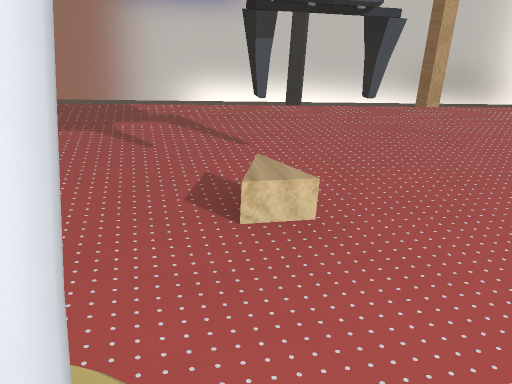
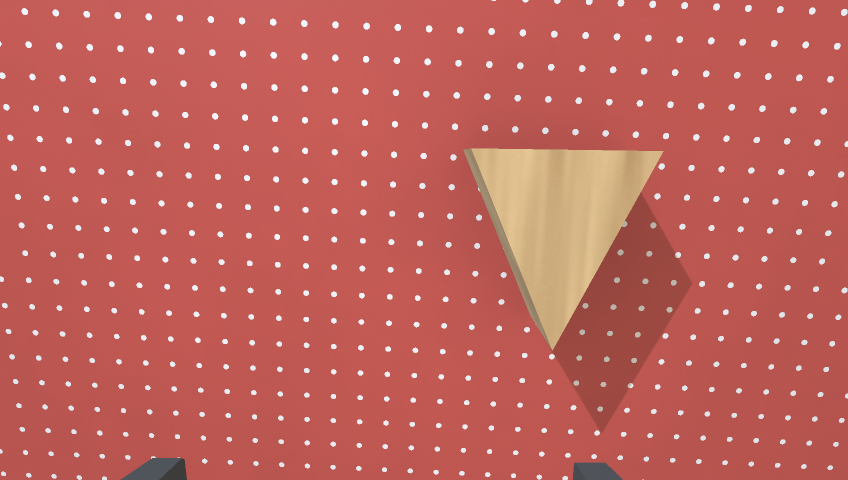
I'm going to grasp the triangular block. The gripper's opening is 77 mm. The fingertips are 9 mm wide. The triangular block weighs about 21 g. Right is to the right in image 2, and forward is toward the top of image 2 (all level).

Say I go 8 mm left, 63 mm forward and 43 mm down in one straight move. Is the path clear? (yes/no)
no
